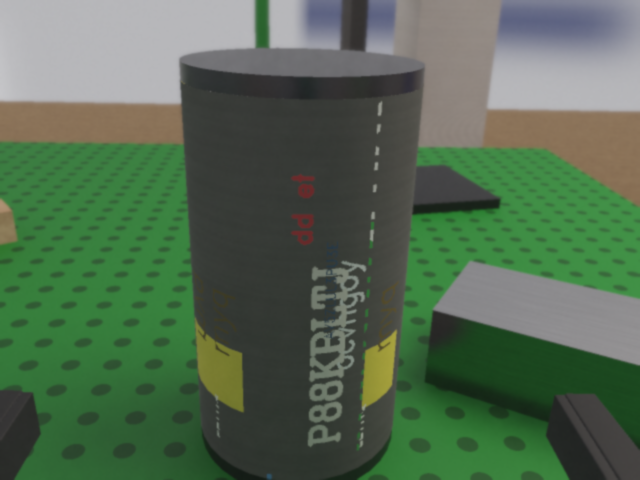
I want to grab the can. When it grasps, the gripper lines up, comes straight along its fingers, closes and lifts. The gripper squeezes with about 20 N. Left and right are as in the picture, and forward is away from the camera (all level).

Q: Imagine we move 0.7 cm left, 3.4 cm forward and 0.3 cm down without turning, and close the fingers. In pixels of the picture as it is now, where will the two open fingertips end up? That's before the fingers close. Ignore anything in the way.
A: (70, 331) and (473, 335)

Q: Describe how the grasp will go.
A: The fingers miss it, and close on air.

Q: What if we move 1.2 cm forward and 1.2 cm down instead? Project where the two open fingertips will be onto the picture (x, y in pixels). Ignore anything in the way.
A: (68, 422) and (522, 424)

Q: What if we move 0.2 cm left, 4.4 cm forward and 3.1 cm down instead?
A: (113, 397) and (469, 399)
